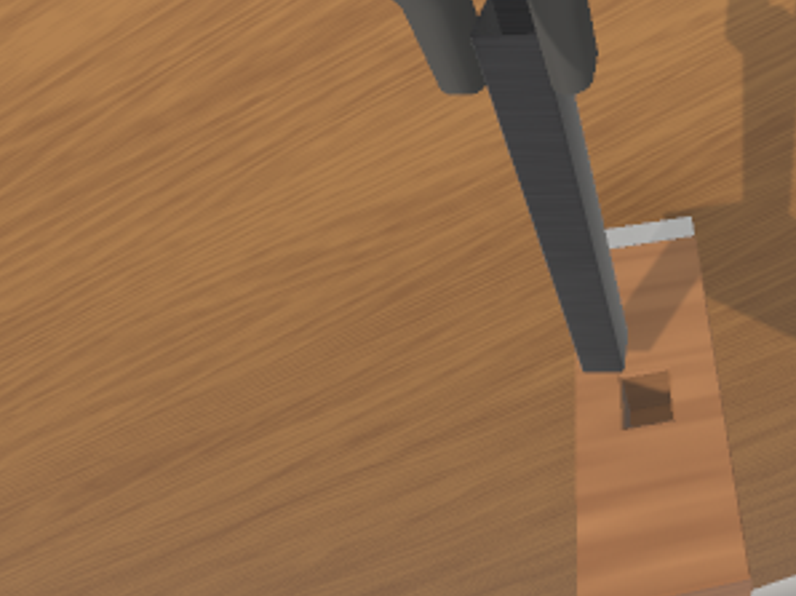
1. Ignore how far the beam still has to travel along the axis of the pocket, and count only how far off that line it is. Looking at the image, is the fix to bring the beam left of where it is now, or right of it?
The fix is to bring it right.

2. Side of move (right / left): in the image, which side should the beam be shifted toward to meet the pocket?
Right

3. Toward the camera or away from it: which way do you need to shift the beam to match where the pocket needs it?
Toward

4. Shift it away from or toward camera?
Toward

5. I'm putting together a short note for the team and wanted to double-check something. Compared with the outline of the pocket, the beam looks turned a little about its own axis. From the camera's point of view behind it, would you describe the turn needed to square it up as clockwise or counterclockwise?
Counterclockwise
